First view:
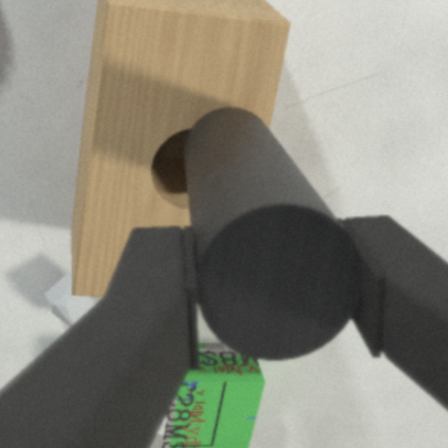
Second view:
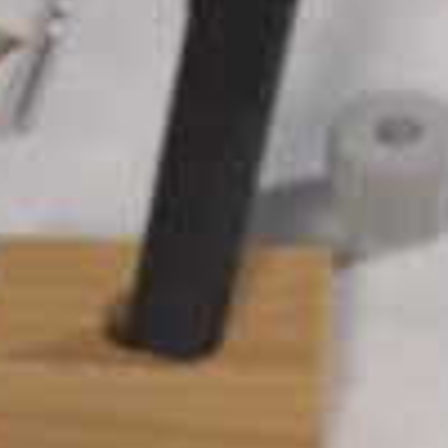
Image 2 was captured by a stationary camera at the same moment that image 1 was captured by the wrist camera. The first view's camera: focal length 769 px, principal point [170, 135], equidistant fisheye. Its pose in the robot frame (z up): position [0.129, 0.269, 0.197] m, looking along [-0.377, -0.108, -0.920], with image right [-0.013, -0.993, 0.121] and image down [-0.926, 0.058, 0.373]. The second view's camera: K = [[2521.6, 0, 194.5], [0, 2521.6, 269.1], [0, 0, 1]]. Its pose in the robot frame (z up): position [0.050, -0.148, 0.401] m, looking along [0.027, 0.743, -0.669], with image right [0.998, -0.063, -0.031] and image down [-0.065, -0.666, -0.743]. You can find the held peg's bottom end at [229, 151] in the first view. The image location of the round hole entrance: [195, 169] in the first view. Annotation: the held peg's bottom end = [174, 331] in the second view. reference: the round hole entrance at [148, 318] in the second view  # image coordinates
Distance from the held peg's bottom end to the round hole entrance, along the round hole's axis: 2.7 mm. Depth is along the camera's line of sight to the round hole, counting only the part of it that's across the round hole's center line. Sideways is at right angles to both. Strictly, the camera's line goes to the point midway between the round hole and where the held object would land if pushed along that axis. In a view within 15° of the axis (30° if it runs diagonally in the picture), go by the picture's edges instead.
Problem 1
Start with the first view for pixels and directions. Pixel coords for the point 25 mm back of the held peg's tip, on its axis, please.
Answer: [239, 176]

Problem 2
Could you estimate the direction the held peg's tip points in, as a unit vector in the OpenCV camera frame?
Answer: [0.00, -0.17, 0.99]

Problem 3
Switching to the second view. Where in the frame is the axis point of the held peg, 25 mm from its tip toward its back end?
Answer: [195, 233]

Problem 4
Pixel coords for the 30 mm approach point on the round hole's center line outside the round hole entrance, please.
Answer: [142, 211]

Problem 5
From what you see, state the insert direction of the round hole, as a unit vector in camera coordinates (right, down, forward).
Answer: [0.03, 0.74, 0.67]

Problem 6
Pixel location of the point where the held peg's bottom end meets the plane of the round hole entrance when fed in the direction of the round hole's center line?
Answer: [174, 340]

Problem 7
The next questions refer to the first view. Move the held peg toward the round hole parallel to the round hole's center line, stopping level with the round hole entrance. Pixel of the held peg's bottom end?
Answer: [227, 147]

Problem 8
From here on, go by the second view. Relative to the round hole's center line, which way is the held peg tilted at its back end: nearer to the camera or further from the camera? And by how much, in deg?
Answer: 7 degrees further

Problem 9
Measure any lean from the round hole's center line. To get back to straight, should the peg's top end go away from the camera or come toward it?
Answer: Toward

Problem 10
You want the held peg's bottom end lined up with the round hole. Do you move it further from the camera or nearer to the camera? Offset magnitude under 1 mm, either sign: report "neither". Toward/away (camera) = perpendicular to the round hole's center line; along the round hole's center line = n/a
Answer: further

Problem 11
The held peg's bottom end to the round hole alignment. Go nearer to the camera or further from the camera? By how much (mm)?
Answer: 7.4 mm further

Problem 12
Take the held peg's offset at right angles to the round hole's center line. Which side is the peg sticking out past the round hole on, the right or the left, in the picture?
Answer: right

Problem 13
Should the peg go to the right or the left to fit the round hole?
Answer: It should go to the left.

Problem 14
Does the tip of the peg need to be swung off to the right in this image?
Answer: Yes.
